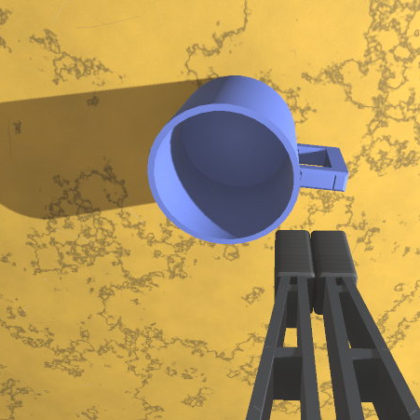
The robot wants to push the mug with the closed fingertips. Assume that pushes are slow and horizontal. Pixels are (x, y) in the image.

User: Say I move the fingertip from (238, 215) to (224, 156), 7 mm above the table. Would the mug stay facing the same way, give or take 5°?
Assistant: No.

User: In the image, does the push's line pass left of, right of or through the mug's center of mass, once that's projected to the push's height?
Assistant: Left of it

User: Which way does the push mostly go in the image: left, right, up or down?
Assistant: up
